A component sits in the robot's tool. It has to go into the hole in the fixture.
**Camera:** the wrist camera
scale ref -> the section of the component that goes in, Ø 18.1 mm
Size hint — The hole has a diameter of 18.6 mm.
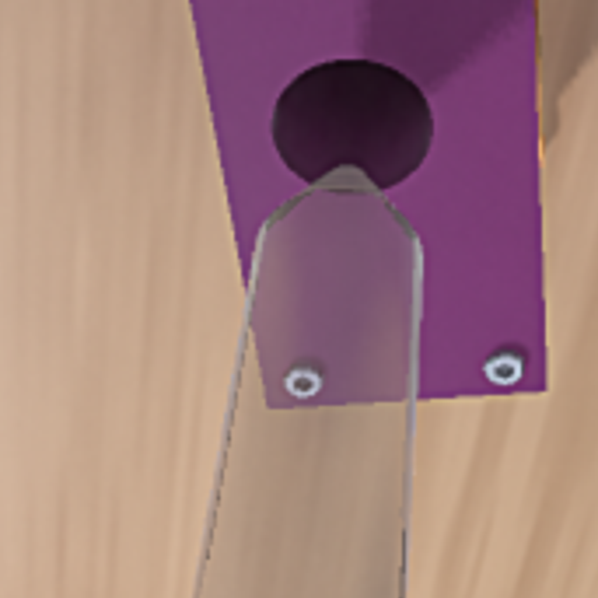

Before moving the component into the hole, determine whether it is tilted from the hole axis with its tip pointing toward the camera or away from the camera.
away

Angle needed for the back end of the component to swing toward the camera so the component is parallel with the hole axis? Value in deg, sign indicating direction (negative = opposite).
-5

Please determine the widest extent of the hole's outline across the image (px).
162 px

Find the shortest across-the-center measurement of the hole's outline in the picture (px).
136 px

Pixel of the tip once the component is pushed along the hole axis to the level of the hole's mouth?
(348, 157)

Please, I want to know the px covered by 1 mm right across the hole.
8.7

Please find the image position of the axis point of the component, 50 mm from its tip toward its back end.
(315, 464)

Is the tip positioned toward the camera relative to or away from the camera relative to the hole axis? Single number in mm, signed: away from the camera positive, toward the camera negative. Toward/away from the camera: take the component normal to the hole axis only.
4

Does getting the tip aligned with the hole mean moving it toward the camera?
yes

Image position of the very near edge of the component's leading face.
(348, 165)

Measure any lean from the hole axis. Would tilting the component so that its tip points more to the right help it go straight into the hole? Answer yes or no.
no

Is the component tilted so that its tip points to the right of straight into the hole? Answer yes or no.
yes

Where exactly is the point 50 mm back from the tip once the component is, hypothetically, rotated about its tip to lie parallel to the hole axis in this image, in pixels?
(336, 499)

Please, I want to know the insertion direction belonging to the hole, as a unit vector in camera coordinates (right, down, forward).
[0.01, -0.69, 0.72]

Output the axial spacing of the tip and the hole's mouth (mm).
5 mm

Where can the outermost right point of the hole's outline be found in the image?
(433, 132)

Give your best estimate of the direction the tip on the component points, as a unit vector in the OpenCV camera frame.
[0.05, -0.63, 0.78]
